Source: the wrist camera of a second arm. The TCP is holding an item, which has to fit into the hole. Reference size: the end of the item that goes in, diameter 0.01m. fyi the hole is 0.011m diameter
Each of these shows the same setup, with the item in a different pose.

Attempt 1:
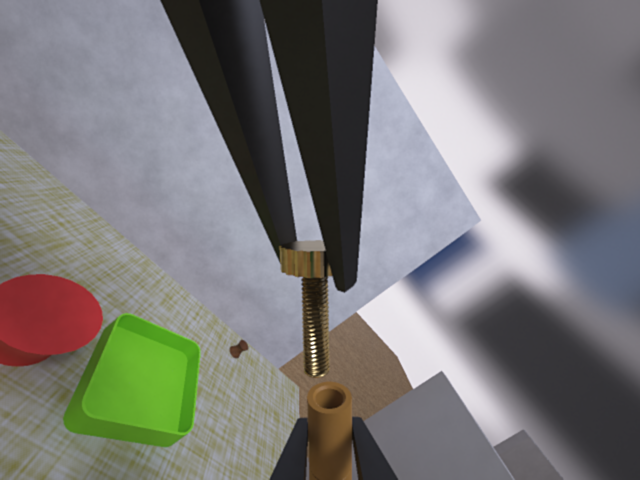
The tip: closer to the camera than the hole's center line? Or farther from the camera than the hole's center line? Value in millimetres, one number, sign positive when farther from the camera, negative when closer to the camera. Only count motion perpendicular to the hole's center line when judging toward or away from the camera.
-1

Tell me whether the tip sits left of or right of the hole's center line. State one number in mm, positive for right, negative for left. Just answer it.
-5

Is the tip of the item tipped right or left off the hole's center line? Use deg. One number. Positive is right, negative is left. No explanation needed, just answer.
0.0

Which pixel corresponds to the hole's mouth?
(329, 396)

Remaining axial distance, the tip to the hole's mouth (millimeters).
12 mm

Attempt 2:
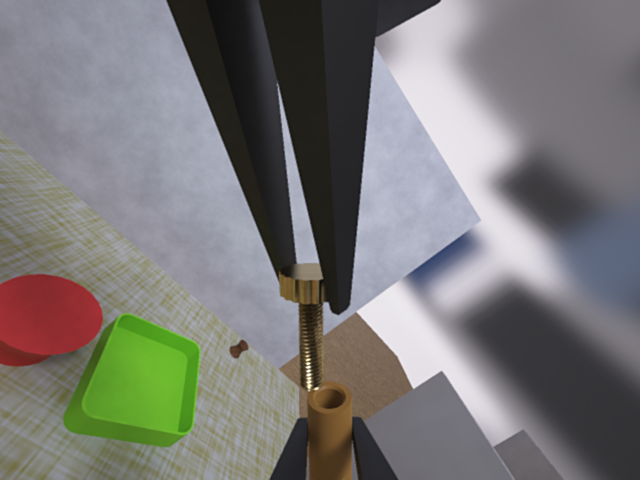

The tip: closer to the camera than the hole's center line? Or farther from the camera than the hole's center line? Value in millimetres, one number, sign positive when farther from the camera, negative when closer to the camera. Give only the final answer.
7

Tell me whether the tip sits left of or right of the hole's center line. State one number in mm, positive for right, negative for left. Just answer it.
-7

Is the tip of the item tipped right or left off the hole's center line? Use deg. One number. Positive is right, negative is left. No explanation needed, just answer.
-1.0

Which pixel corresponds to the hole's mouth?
(329, 396)

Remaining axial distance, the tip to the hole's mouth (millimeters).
1 mm

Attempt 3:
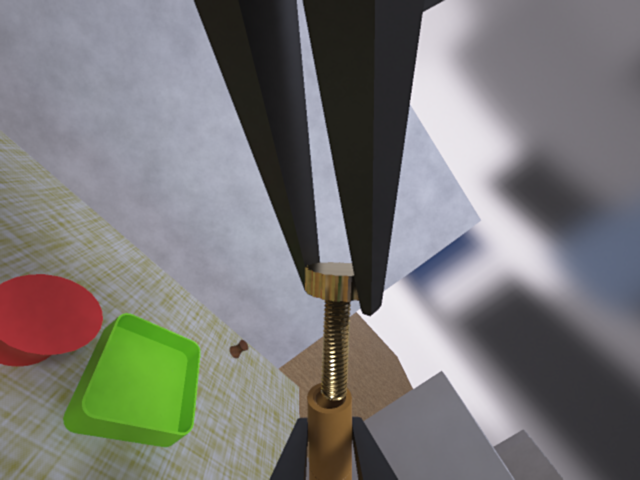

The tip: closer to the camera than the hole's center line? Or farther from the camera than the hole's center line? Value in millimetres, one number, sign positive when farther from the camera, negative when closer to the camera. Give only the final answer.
-1

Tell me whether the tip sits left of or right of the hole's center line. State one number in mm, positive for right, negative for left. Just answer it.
2

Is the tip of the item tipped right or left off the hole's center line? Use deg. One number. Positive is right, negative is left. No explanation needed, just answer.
-2.8

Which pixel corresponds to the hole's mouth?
(329, 396)

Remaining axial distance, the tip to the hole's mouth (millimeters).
3 mm

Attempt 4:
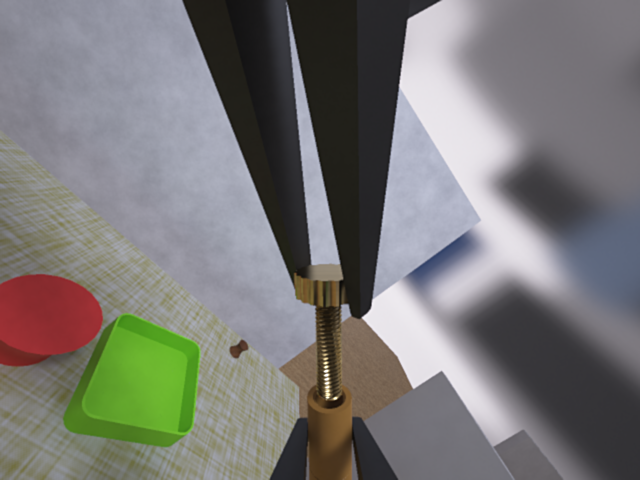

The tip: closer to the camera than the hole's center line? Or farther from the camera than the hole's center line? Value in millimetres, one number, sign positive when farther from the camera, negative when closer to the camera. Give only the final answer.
0

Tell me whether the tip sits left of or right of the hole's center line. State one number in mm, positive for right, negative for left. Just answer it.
0

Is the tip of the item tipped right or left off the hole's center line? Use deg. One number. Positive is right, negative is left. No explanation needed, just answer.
0.0

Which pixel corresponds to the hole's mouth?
(329, 396)

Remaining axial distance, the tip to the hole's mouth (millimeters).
2 mm

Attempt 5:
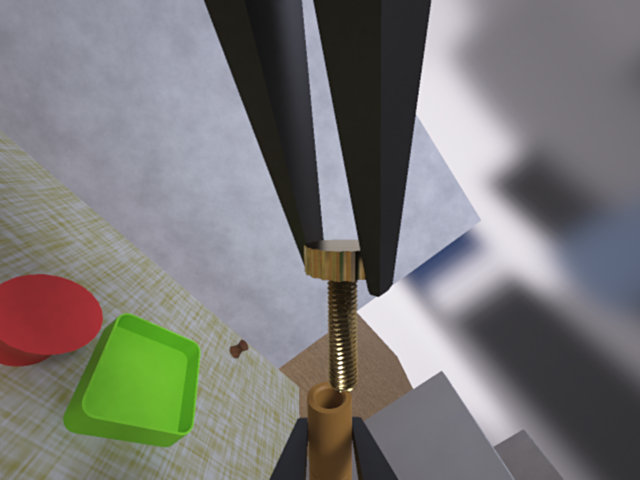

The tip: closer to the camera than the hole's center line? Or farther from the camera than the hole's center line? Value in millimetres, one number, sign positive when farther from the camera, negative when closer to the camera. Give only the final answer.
-10

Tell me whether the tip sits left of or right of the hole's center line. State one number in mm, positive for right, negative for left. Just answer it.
5

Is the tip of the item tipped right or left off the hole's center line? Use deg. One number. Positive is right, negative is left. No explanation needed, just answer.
0.2

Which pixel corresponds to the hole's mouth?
(329, 396)

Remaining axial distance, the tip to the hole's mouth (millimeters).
13 mm

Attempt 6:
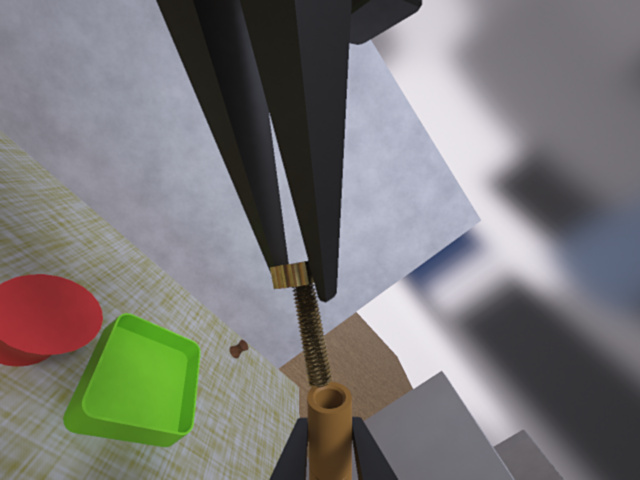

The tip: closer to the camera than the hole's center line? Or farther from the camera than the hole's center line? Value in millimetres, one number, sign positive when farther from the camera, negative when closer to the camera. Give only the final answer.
3

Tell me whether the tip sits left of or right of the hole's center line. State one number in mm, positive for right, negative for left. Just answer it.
-3

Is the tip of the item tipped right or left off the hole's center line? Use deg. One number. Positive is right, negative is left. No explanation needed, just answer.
9.7

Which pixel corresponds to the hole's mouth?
(329, 396)

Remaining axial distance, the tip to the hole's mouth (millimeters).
4 mm

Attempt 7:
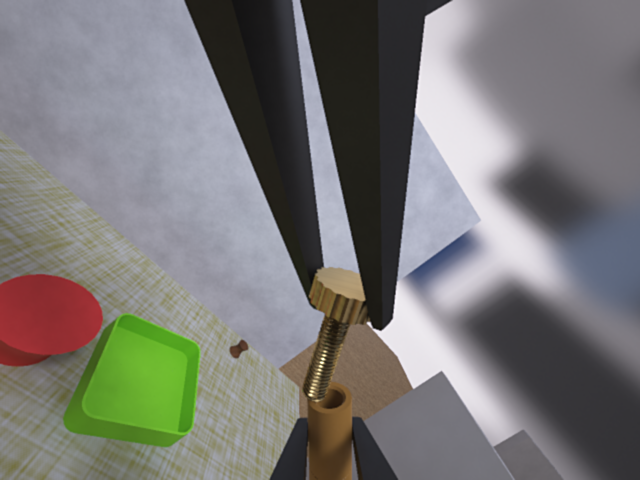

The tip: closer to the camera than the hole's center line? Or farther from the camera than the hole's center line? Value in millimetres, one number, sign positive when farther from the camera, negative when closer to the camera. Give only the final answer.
1

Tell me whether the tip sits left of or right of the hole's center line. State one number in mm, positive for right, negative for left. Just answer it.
-6

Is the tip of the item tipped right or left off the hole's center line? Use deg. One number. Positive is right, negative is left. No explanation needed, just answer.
-15.9

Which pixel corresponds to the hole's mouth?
(329, 396)

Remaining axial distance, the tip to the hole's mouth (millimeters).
2 mm
